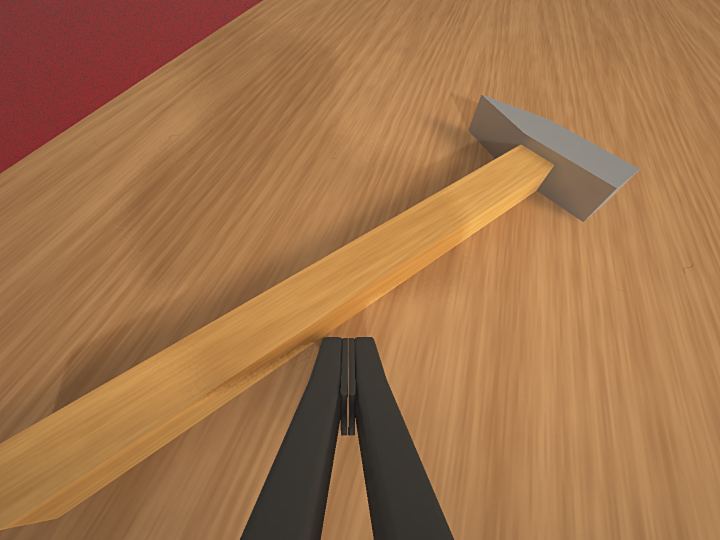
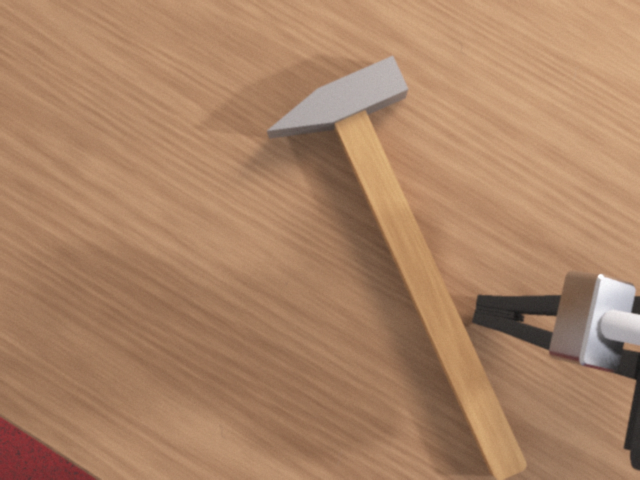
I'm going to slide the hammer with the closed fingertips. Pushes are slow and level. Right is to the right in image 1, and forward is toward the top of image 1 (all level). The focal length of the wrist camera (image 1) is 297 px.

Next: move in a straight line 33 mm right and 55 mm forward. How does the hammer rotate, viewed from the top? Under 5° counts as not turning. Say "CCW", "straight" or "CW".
CW
